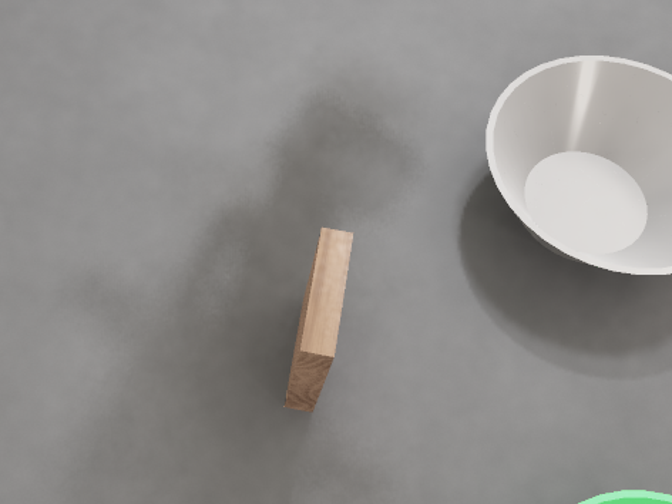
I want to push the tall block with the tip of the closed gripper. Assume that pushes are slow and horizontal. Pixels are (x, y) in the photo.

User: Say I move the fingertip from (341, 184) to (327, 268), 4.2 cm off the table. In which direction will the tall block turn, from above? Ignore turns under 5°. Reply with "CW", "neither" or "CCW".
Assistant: neither
